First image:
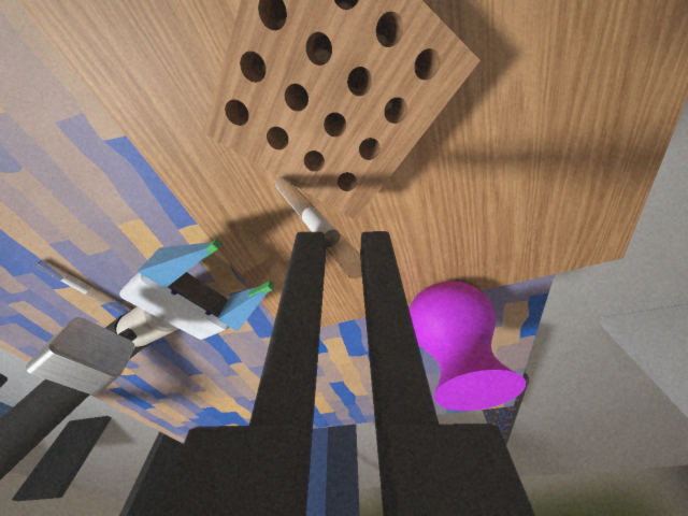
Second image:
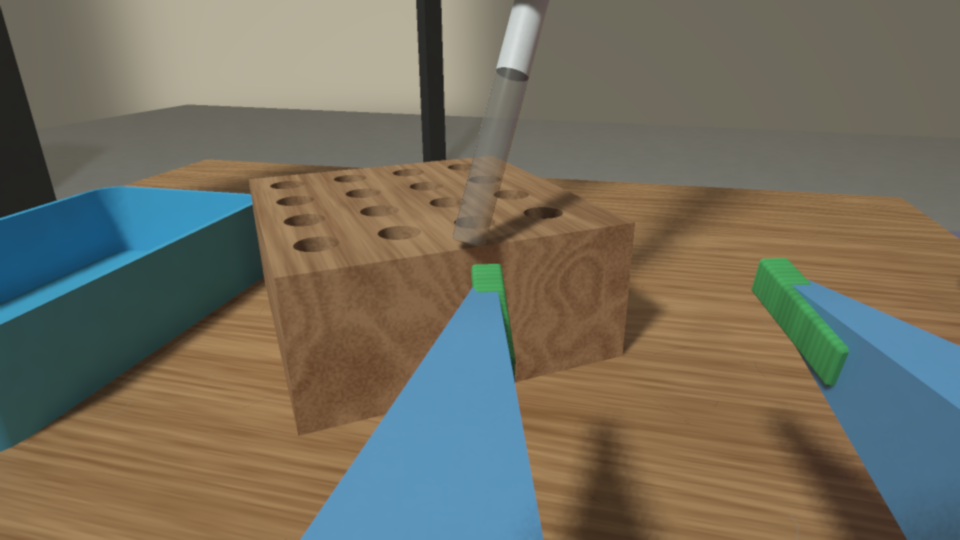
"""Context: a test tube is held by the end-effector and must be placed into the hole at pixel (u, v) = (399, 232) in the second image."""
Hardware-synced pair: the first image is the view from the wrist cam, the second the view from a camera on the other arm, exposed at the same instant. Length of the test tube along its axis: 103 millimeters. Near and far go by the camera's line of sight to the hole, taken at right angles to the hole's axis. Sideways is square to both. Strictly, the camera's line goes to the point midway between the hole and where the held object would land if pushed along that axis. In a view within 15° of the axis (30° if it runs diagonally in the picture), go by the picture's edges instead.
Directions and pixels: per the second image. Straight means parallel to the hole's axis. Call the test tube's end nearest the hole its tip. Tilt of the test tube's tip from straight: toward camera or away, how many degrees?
Toward, 22°
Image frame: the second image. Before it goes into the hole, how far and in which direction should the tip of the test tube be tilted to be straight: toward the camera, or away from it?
22° away from the camera
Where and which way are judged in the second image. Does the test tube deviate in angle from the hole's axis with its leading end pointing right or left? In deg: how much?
left, 17 deg
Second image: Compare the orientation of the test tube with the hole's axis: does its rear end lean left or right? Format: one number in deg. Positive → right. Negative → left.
17
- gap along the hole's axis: 2.2 mm
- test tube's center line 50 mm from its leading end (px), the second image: [511, 78]
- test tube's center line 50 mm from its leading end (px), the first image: [309, 214]
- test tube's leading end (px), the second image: [467, 243]
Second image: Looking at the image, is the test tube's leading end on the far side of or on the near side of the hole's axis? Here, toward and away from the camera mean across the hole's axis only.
near side
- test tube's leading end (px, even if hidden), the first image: [281, 182]
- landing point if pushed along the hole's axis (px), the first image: [282, 181]
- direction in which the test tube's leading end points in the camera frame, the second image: [-0.25, 0.97, -0.02]
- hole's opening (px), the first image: [277, 138]
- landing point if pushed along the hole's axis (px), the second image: [468, 250]
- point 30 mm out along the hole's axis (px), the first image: [267, 153]
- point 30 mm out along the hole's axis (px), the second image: [393, 138]
